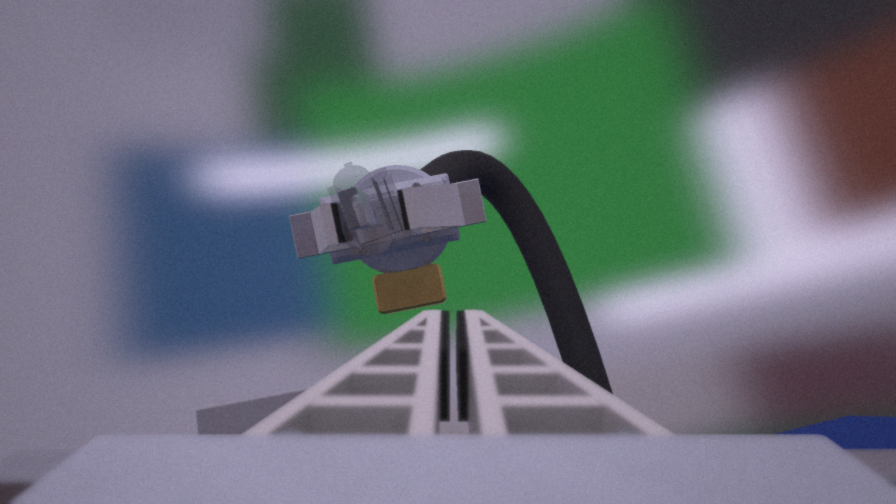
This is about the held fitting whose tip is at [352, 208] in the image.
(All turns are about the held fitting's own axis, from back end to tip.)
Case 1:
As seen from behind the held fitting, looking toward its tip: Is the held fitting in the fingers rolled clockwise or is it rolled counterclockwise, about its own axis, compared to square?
clockwise
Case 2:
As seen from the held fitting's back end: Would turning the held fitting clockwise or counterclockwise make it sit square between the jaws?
counterclockwise
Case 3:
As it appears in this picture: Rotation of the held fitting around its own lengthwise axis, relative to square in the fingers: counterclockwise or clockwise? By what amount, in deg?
8° counterclockwise
